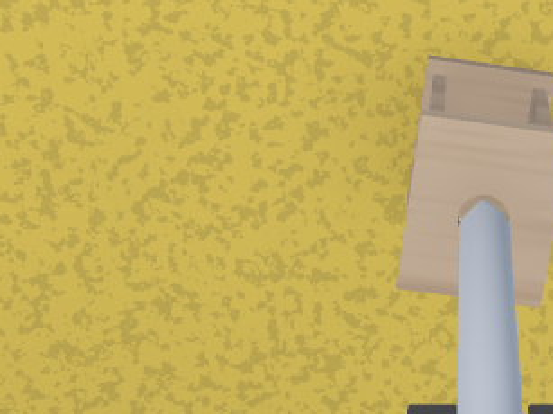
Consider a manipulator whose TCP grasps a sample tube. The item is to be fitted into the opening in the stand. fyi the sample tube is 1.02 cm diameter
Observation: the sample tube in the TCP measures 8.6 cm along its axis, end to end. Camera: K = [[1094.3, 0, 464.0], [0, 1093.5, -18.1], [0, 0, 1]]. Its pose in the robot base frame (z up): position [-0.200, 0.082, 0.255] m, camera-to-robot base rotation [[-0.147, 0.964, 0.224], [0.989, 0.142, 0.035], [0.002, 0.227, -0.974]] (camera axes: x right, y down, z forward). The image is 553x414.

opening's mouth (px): (483, 219)
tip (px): (483, 205)
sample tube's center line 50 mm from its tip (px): (488, 362)
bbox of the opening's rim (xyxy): [457, 195, 509, 243]
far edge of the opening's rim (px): (484, 243)
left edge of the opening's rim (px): (457, 220)

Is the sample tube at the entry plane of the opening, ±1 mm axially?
yes
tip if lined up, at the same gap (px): (483, 219)
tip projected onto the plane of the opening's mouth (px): (483, 204)

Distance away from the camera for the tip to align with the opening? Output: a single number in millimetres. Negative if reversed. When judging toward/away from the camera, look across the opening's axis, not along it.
3.3

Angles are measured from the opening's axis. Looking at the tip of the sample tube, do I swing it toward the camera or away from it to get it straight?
Away

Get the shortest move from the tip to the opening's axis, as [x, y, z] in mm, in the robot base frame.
[3.3, 0.4, 0.0]

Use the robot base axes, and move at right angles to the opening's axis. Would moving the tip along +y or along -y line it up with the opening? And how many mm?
+y, 0.4 mm

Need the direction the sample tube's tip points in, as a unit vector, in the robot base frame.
[-0.11, -0.01, -0.99]

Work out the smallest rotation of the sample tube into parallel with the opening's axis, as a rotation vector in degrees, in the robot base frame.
[1, -6, 0]
